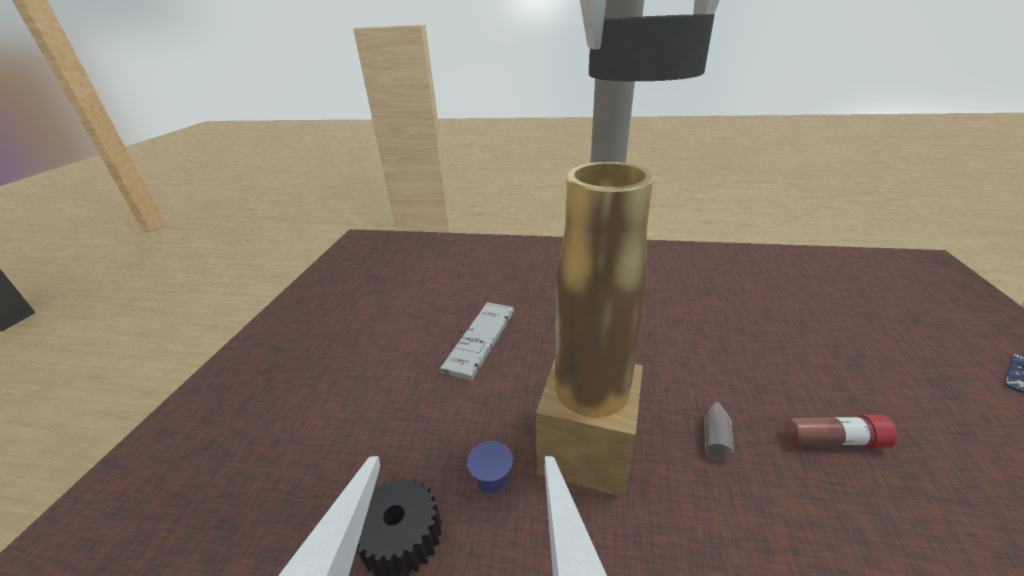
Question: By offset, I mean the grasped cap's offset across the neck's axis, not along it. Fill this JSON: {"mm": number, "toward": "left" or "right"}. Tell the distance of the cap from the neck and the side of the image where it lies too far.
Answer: {"mm": 9.9, "toward": "right"}
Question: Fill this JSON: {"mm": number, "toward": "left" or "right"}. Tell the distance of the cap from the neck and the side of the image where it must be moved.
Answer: {"mm": 9.9, "toward": "left"}
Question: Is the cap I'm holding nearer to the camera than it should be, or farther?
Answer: It's nearer than it should be.
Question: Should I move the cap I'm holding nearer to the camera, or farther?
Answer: I should move it farther.
